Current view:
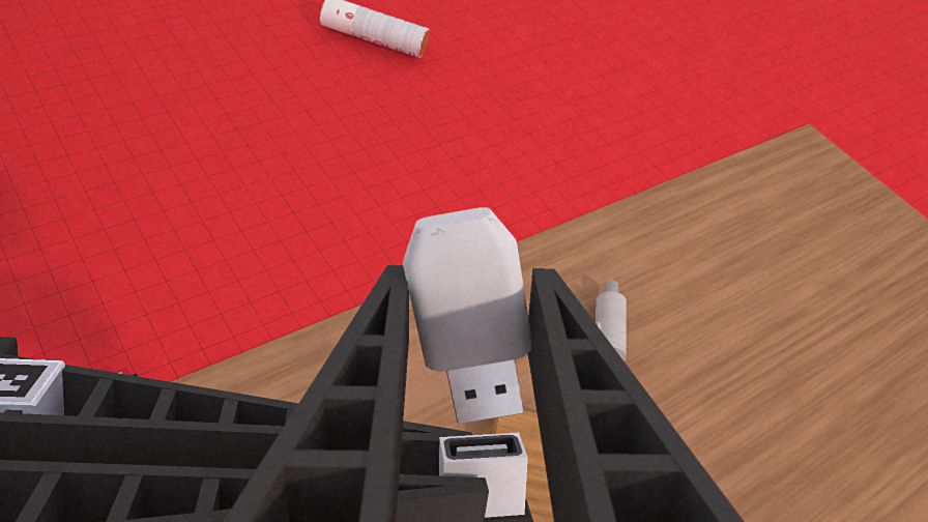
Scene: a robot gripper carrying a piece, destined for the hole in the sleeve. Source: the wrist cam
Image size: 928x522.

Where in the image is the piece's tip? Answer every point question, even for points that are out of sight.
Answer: [490, 412]
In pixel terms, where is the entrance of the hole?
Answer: [482, 446]
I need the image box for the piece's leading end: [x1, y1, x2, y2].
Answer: [456, 400, 524, 424]
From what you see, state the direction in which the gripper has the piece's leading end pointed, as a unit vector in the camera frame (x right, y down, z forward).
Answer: [0.17, 0.92, 0.36]
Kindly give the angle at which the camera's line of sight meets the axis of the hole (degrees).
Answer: 56 deg
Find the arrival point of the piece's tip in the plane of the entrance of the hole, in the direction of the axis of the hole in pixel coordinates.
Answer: [488, 460]
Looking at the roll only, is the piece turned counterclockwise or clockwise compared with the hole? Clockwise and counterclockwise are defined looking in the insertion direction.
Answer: clockwise
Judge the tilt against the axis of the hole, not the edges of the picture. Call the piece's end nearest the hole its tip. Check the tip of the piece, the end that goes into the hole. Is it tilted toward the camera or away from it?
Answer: Away from it
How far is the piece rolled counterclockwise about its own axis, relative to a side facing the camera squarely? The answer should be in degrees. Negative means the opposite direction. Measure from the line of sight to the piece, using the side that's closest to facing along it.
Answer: -3
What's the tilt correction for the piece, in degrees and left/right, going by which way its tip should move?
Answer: 11° left
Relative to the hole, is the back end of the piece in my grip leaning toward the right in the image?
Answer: No
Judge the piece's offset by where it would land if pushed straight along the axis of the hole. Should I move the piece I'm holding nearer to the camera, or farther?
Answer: I should move it farther.
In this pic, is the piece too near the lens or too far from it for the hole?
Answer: Too near
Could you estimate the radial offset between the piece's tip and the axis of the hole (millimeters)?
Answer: 4 mm
